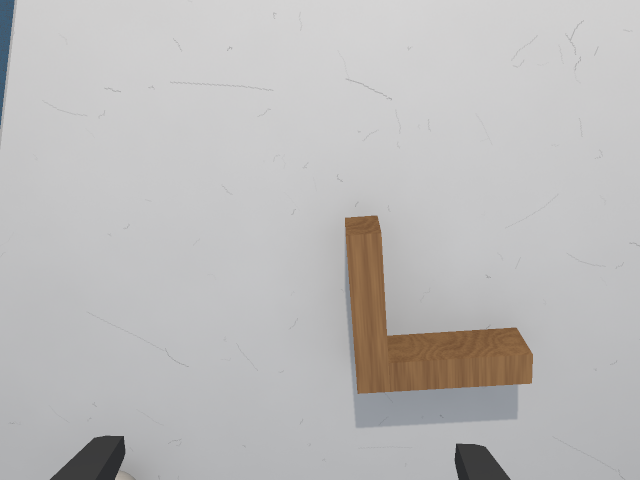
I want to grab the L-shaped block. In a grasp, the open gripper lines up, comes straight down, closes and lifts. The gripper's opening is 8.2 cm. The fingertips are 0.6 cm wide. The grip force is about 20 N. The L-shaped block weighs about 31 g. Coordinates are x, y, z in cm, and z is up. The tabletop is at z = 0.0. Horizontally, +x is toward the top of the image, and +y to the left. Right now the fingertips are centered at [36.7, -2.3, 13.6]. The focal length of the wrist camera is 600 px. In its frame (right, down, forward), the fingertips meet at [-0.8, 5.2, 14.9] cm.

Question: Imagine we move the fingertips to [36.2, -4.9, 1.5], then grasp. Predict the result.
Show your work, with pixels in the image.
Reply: Open fingertips: [274, 277] and [460, 280]
Their height above the table: 1.5 cm
Way in: clear.
The fingers overlap it by 1.0 cm from their tips.
Width at the pads: 1.4 cm
Once gripped, the pads press on it head-on.
Weight: about 31 g
Center of mass: [407, 329], 3.3 cm horizontally from the middle of where it's gripped
The pads can hold that.
Answer: It's held firmly, and lifts cleanly.
